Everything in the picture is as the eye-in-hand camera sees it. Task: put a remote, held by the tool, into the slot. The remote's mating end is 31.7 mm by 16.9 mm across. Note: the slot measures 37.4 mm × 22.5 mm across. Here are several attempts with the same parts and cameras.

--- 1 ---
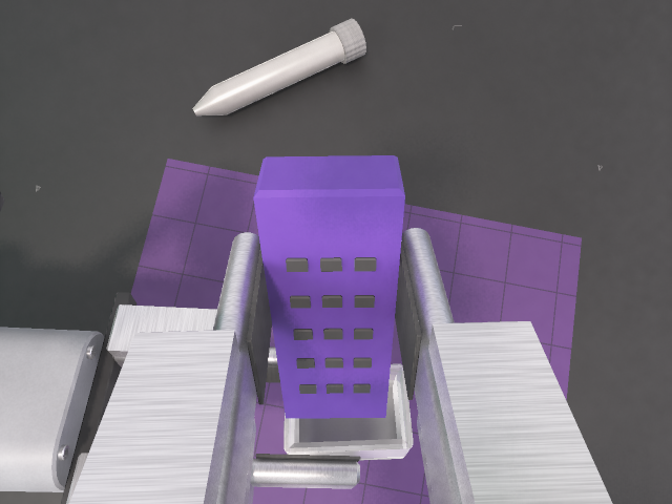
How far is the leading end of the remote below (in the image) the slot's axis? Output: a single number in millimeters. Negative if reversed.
0.1
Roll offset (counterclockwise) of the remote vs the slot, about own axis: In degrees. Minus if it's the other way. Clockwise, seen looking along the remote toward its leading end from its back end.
-2
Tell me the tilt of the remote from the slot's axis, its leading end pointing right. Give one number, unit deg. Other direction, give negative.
0
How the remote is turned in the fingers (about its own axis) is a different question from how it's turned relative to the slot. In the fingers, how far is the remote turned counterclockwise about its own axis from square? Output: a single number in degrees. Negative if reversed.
-2
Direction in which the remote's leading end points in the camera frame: [0.01, 0.77, 0.64]

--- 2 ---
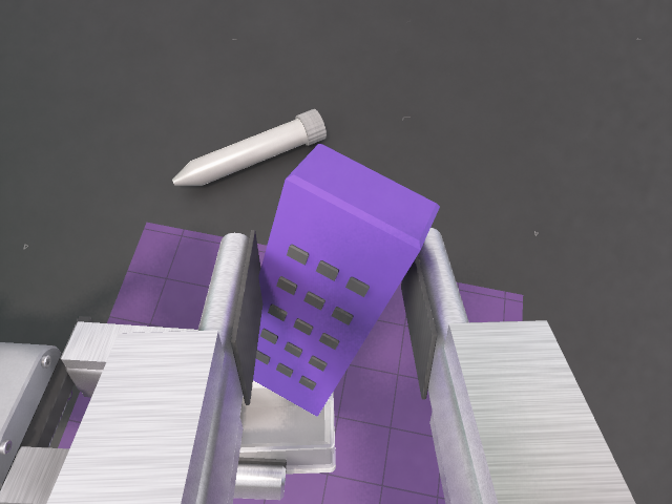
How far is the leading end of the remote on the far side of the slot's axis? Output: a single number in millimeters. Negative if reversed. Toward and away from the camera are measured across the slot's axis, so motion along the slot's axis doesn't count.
-1.9
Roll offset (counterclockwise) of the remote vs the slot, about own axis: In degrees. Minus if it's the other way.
-25
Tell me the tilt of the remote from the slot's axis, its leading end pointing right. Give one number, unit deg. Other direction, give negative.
-17
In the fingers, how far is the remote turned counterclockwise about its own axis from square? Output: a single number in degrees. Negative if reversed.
-25
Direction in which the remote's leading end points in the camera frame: [-0.29, 0.65, 0.71]
